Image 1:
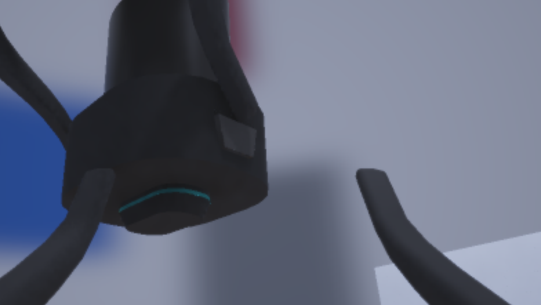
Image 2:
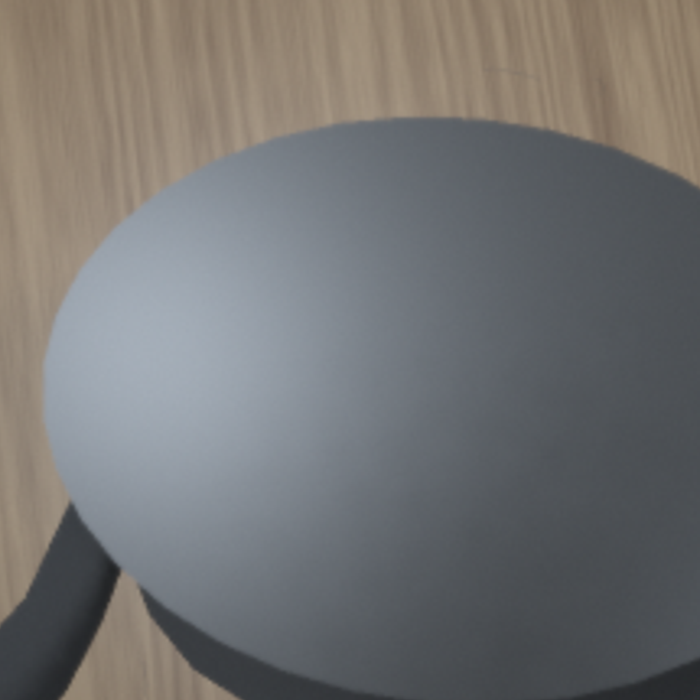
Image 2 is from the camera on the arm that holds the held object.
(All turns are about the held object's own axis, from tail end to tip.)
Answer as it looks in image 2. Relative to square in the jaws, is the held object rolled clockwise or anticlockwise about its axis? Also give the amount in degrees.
Clockwise, 5.5°
